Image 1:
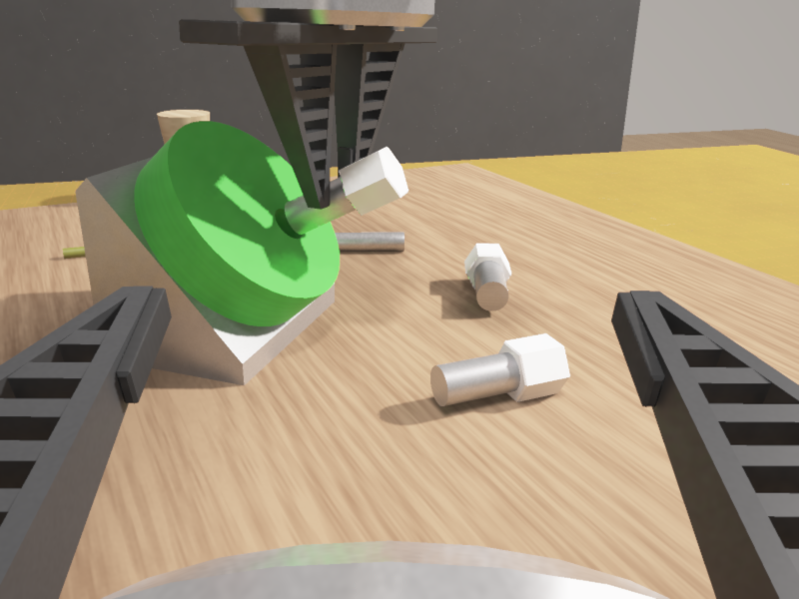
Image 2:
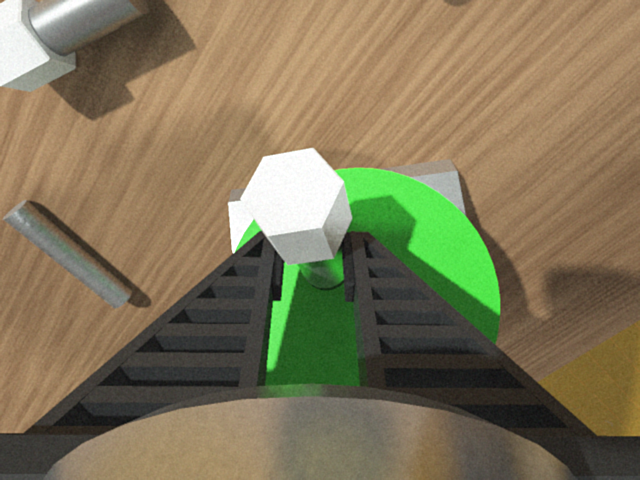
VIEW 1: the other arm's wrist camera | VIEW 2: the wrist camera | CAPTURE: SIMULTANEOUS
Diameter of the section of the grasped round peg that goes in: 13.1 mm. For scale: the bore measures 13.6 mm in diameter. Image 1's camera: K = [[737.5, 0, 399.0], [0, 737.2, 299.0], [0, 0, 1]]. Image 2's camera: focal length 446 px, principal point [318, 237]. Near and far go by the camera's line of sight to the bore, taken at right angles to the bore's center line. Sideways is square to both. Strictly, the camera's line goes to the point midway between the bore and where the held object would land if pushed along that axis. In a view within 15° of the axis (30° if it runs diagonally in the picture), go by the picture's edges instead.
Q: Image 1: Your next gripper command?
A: Swing the grasped round peg's tail end 14 deg toward the top of the picture and 3 deg to the near side, pivoting on its tip. Then slide it straight in.
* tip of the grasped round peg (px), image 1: [295, 218]
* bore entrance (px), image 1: [289, 223]
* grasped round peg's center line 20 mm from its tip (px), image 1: [340, 197]
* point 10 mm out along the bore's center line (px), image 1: [306, 208]
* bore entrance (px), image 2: [326, 266]
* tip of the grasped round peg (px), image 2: [325, 265]
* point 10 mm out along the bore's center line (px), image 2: [324, 262]
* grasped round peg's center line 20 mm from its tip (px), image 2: [312, 236]
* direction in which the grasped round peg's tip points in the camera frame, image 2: [0.17, 0.40, 0.90]
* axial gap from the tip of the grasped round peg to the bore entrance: 4 mm
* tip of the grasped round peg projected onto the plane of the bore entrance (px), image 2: [326, 266]
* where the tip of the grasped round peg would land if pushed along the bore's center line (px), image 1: [289, 223]
